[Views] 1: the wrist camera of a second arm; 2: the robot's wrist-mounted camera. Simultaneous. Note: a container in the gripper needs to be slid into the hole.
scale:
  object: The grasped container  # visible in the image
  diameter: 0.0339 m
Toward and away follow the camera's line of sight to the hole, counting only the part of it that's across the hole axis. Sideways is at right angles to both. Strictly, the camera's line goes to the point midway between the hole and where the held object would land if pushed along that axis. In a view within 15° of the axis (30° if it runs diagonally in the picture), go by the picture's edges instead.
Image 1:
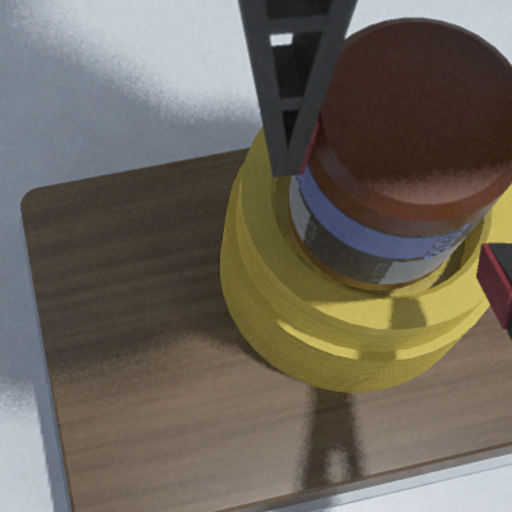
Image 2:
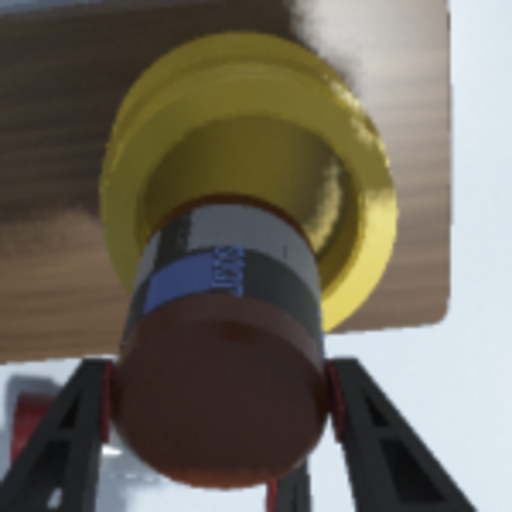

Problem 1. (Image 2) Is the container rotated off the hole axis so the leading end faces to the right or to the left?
right
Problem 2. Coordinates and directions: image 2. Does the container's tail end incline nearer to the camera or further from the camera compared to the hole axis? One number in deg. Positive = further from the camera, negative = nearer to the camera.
6
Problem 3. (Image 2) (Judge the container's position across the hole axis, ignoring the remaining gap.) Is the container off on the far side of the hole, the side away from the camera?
Yes
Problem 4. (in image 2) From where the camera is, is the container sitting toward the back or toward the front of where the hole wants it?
back
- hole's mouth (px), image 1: [381, 195]
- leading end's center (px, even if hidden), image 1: [373, 209]
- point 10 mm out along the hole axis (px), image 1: [392, 172]
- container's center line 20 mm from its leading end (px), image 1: [391, 172]
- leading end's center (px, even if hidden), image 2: [229, 267]
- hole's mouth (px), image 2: [251, 223]
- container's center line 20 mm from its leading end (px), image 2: [225, 325]
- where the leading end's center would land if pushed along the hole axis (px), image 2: [227, 252]
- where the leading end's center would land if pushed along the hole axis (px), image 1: [365, 224]
